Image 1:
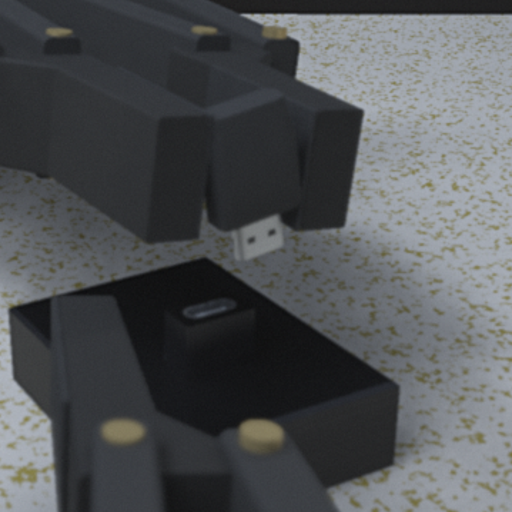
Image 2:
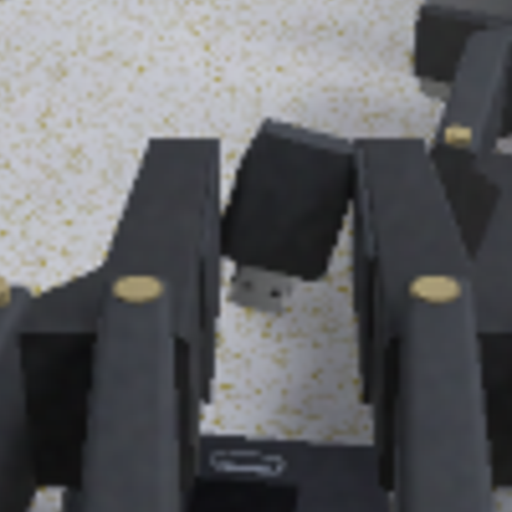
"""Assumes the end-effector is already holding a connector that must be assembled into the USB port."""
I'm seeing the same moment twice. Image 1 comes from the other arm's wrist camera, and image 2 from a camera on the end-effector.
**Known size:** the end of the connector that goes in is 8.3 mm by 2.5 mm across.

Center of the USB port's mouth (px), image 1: (209, 308)
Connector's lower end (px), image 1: (259, 251)
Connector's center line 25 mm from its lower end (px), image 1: (242, 105)
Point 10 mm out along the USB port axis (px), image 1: (210, 255)
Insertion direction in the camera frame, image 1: [0.07, 0.91, 0.41]
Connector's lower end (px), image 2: (254, 306)
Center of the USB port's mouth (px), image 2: (246, 462)
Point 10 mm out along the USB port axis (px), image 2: (256, 399)
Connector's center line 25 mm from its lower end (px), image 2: (309, 138)
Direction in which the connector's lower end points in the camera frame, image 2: [-0.28, 0.90, 0.32]
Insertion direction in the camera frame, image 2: [-0.13, 0.93, 0.35]
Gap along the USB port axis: 16 mm
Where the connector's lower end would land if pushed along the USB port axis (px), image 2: (240, 404)
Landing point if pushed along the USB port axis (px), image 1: (257, 340)

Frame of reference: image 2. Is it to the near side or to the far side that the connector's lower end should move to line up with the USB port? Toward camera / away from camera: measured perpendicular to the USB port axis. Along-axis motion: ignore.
Near side

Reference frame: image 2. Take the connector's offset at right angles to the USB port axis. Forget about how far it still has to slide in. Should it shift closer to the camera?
Yes

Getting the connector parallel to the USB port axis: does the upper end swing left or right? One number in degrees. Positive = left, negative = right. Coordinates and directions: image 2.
9

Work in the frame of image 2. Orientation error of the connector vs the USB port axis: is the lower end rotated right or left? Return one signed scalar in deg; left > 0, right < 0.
9

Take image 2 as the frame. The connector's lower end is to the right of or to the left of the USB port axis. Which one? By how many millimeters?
Left, 2 mm

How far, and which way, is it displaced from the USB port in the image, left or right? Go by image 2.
2 mm left

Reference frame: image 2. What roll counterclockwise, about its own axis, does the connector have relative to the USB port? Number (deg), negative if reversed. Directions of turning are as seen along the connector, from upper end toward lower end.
-3
